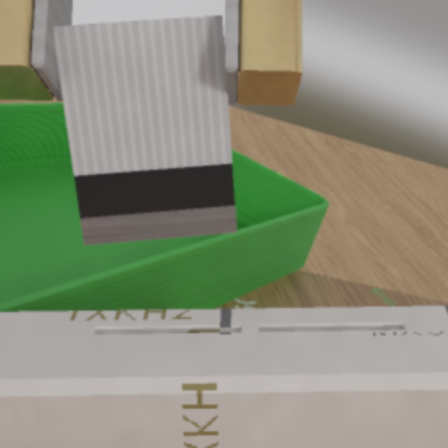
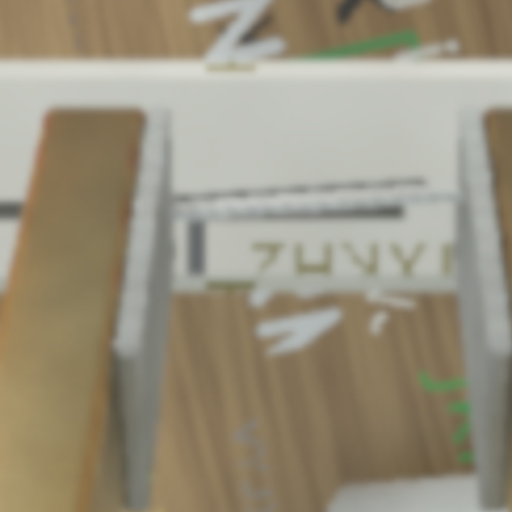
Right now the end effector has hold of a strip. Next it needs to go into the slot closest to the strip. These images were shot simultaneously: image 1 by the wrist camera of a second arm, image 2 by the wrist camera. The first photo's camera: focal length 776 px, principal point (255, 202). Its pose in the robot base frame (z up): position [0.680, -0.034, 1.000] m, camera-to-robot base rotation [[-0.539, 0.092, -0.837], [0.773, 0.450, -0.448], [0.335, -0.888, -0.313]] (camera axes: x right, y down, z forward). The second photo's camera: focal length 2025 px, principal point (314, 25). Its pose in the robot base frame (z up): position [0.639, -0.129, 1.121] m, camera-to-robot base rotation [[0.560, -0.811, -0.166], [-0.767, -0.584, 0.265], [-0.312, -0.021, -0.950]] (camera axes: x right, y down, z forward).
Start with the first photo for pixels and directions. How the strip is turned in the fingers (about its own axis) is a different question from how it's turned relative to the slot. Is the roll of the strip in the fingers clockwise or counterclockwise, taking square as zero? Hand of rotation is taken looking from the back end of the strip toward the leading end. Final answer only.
counterclockwise
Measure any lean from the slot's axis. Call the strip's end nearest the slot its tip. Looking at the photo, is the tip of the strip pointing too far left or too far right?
It's pointing too far right.
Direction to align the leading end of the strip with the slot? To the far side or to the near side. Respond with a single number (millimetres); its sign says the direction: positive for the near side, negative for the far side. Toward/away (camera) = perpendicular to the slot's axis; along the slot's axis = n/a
-2.3
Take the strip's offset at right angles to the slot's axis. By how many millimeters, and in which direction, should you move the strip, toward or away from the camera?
2.3 mm away from the camera
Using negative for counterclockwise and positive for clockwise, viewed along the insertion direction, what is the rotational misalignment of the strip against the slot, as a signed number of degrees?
-3.9°
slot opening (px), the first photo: (167, 329)
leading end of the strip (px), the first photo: (161, 237)
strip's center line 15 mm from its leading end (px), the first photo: (149, 132)
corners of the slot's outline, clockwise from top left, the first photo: (95, 327), (240, 325), (240, 331), (93, 333)
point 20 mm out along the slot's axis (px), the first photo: (161, 203)
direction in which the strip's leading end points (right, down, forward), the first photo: [0.05, 0.93, 0.36]
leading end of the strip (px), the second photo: (291, 192)
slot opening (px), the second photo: (288, 211)
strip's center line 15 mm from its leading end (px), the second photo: (304, 198)
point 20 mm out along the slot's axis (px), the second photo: (292, 222)
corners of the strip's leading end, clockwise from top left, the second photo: (167, 194), (413, 177), (413, 189), (168, 207)
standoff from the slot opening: 15.8 mm
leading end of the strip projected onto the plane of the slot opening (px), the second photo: (288, 185)
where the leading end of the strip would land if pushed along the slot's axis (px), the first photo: (166, 337)
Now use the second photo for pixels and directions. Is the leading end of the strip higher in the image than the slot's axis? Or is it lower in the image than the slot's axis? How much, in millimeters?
higher, 2.3 mm
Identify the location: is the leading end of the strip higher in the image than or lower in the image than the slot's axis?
higher
